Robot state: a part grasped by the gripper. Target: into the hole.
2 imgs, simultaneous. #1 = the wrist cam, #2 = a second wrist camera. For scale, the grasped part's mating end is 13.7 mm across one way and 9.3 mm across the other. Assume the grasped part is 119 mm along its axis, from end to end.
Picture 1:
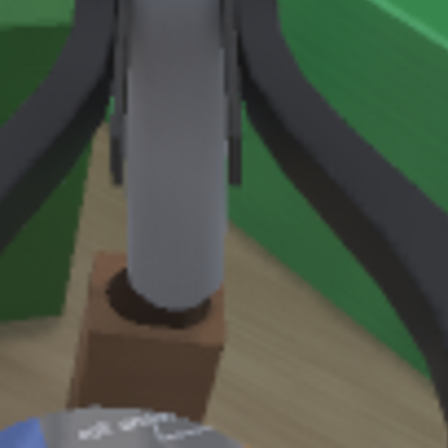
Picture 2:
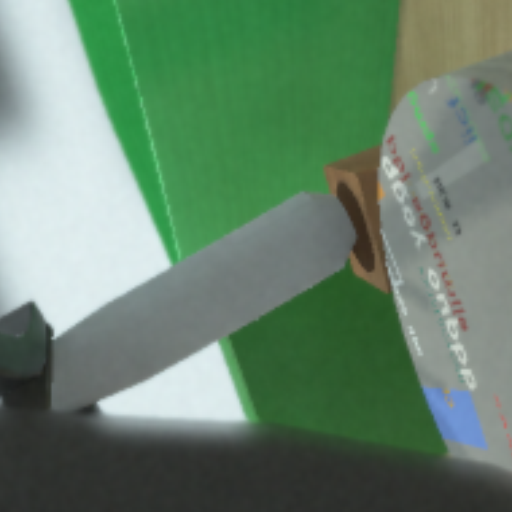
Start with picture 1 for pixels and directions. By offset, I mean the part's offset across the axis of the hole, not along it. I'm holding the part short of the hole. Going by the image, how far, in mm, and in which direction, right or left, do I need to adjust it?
2.4 mm, left
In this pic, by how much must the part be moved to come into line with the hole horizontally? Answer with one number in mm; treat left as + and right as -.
+2.4 mm
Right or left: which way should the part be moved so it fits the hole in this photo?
left
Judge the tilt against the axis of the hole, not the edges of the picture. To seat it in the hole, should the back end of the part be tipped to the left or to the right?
right
